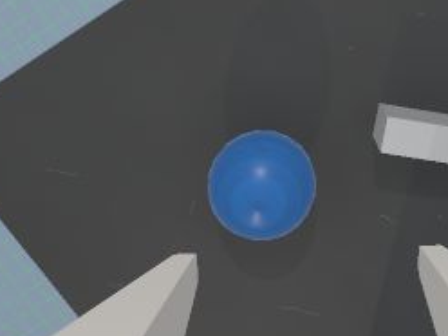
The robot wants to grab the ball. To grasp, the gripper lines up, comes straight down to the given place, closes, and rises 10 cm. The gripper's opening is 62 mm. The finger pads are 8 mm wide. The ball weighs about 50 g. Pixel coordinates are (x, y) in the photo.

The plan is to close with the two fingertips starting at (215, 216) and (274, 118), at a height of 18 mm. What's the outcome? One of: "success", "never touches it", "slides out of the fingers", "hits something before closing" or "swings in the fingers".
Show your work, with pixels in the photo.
Way in: clear.
The fingers overlap it by 35 mm from their tips.
Width at the pads: 52 mm
Once gripped, the pads press on it about 10° from head-on.
Weight: about 50 g
Center of mass: (262, 184), 11 mm horizontally from the middle of where it's gripped
The pads can hold that.
Answer: success
